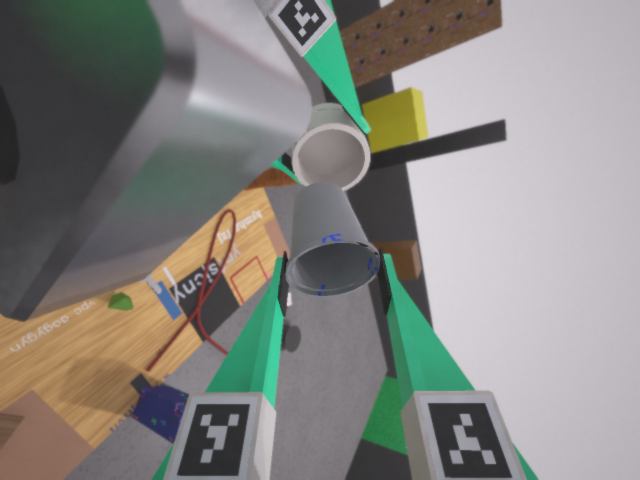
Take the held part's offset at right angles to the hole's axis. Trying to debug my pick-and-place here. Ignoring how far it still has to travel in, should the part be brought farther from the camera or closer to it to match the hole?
Closer
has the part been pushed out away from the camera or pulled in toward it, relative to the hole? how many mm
pushed out away from the camera, 2.7 mm
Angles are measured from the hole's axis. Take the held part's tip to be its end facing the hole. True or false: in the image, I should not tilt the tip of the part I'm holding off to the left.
True
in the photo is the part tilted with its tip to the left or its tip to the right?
left
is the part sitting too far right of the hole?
no
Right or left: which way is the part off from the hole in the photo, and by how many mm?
Left, 7.3 mm
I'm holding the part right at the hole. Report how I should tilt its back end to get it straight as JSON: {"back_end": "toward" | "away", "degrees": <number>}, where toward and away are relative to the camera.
{"back_end": "toward", "degrees": 2}
